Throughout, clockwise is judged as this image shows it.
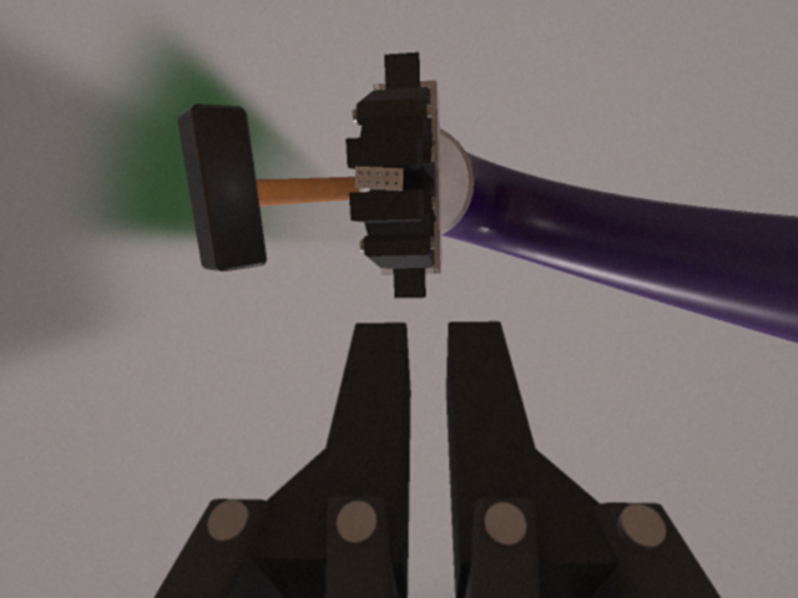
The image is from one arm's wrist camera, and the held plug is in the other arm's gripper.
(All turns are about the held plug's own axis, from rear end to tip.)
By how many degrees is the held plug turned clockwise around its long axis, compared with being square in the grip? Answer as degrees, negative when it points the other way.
5
